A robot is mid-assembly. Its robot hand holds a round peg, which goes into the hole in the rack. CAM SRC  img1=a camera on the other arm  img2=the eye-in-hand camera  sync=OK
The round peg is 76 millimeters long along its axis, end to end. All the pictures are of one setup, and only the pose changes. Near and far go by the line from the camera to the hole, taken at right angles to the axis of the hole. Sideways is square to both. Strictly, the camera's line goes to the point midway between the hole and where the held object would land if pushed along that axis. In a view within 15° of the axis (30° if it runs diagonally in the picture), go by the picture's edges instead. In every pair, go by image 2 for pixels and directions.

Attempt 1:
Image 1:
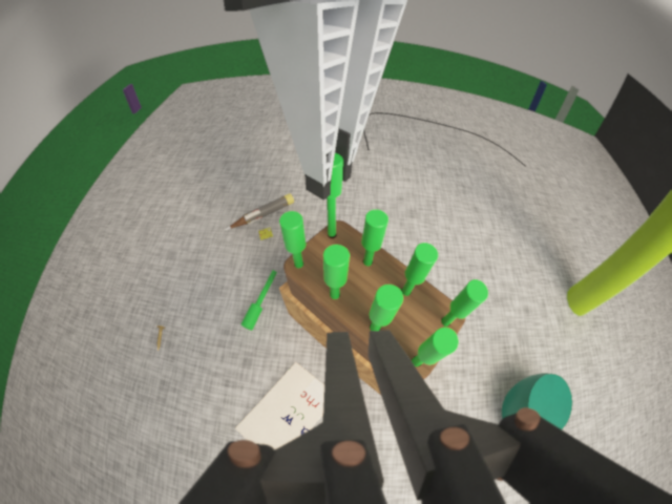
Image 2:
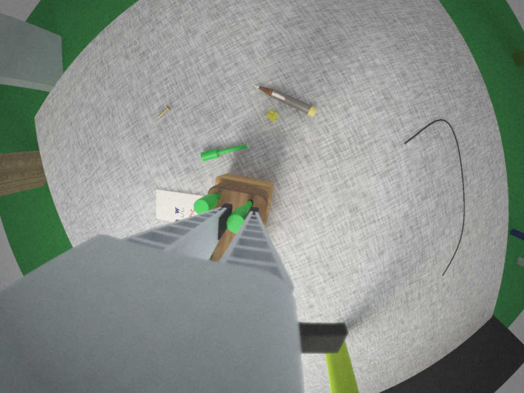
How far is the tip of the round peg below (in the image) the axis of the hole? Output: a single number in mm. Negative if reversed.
0.0
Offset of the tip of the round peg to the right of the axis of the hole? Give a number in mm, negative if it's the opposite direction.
-0.5
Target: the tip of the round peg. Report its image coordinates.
(249, 203)

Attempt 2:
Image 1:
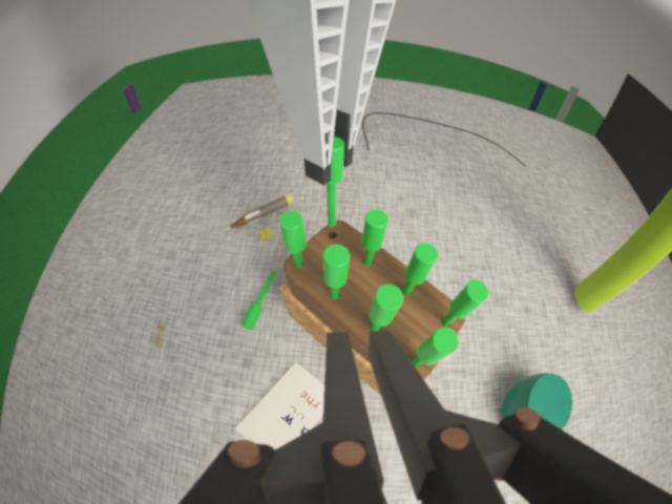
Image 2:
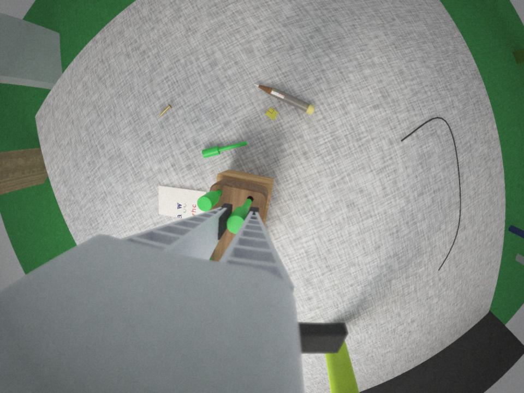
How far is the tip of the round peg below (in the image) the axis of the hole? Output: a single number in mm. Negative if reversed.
-0.5
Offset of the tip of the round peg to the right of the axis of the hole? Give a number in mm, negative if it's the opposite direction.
0.1
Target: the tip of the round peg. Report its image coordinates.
(248, 201)

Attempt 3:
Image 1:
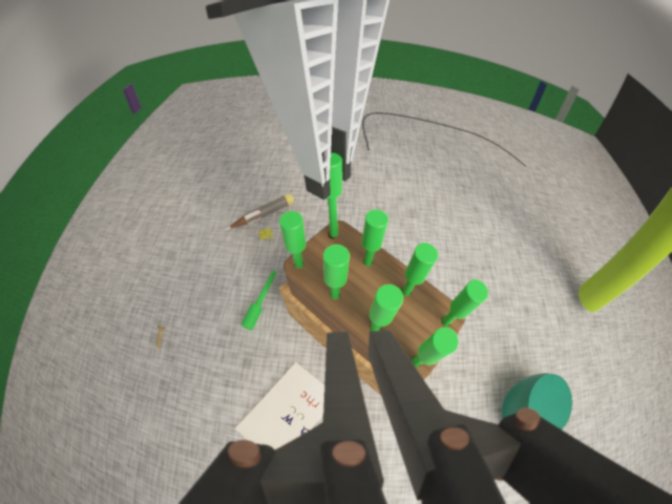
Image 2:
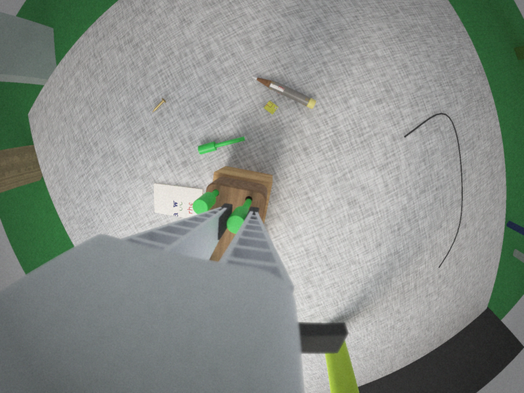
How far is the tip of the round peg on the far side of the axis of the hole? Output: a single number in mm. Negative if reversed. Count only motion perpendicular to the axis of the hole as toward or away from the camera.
1.8
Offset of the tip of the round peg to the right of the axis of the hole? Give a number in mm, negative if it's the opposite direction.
0.9
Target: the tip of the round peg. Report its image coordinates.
(248, 201)

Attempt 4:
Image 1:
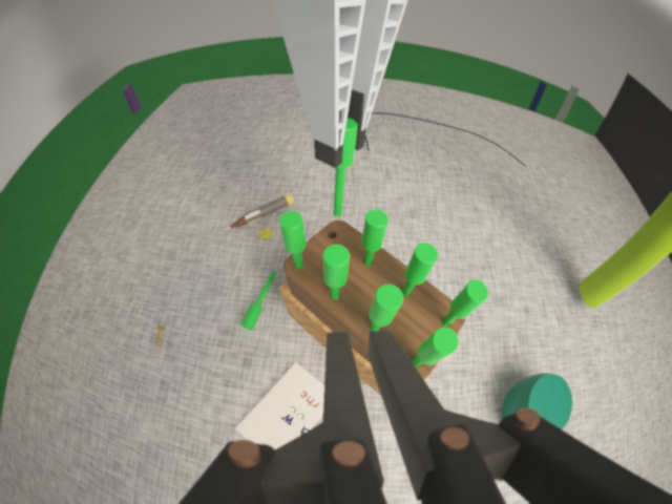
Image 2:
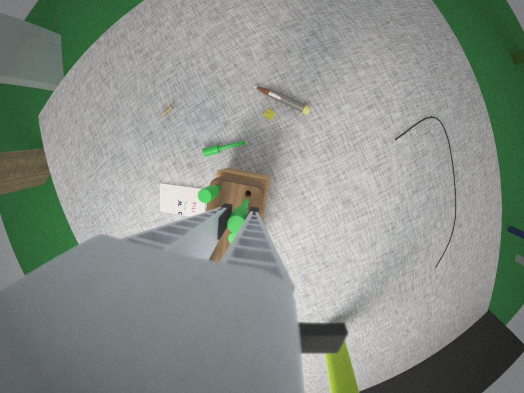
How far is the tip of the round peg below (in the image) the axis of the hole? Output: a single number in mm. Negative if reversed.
3.7
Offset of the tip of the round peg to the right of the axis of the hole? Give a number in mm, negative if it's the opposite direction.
1.5
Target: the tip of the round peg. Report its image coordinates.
(246, 201)

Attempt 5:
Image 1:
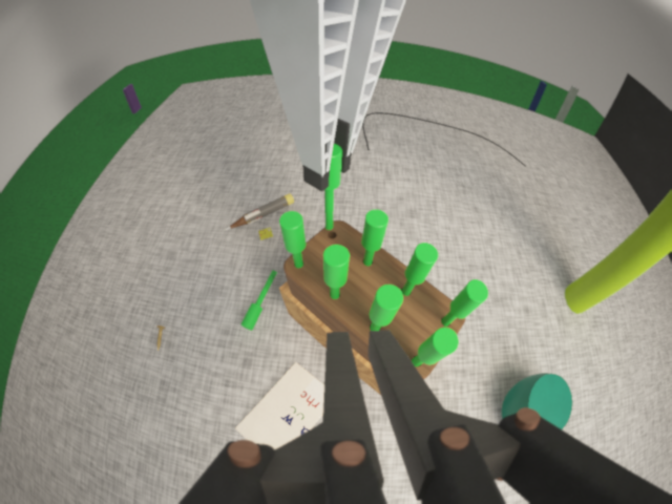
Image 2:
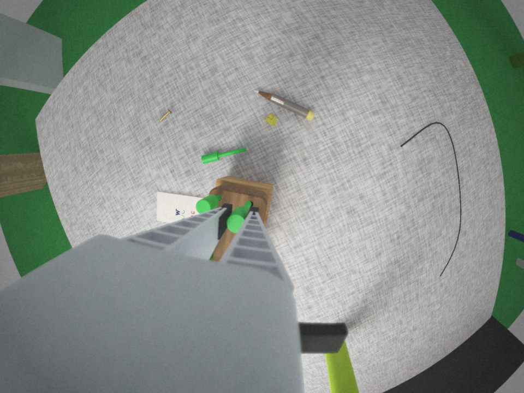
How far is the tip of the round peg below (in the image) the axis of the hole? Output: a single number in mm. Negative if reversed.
-2.6
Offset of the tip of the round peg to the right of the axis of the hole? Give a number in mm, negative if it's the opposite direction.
-0.5
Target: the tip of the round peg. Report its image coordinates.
(248, 203)
